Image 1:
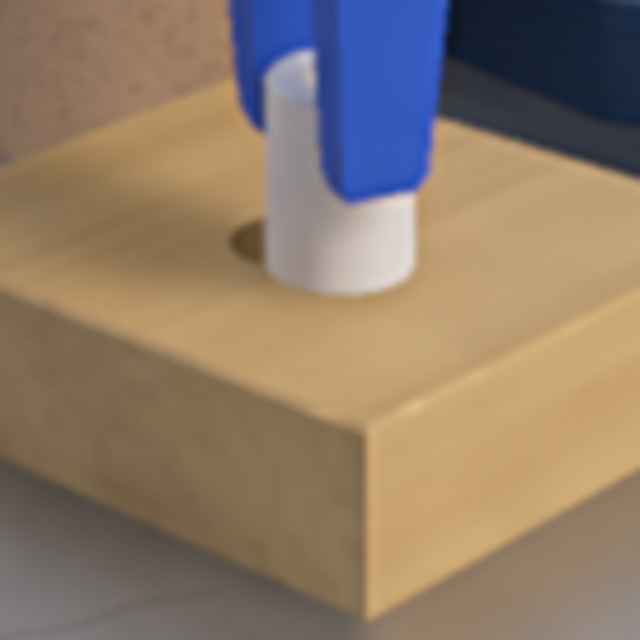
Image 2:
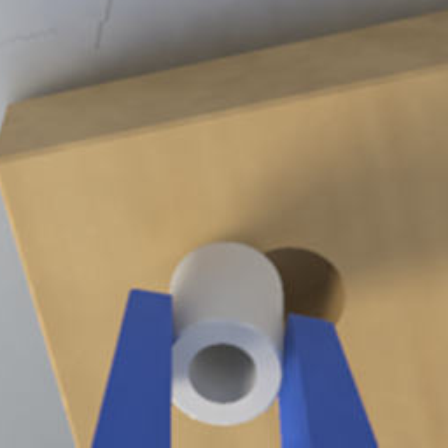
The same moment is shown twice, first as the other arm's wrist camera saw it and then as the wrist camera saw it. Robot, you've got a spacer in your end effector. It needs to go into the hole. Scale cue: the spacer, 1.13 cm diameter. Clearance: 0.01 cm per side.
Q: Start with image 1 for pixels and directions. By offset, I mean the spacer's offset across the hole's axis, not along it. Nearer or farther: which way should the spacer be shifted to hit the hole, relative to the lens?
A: Farther

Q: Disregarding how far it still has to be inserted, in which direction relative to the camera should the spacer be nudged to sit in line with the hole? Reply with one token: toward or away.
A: away

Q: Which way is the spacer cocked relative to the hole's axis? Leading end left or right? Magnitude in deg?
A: 0.9 deg left

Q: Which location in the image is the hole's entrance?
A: (302, 240)

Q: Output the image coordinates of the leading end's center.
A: (339, 261)

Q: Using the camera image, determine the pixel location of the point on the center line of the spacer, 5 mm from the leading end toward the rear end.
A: (340, 201)

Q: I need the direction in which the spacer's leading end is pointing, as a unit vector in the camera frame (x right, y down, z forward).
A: [-0.01, 0.91, 0.41]

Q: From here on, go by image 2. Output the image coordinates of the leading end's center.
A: (226, 292)

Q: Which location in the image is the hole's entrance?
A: (289, 297)

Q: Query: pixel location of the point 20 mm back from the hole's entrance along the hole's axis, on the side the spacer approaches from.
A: (302, 408)

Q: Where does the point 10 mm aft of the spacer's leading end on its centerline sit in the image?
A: (223, 343)

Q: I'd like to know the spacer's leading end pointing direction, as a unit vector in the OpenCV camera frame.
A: [0.05, -0.32, 0.94]

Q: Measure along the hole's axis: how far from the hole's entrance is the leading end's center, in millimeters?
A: 0.8 mm

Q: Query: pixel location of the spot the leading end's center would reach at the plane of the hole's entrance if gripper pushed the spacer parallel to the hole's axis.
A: (225, 288)

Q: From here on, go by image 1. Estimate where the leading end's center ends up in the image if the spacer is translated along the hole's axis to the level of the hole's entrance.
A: (339, 270)

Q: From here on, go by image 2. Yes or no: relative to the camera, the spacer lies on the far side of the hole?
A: No

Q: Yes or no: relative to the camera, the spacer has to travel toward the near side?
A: No

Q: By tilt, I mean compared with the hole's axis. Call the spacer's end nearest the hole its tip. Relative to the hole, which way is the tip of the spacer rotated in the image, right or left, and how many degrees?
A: Right, 2.2 degrees
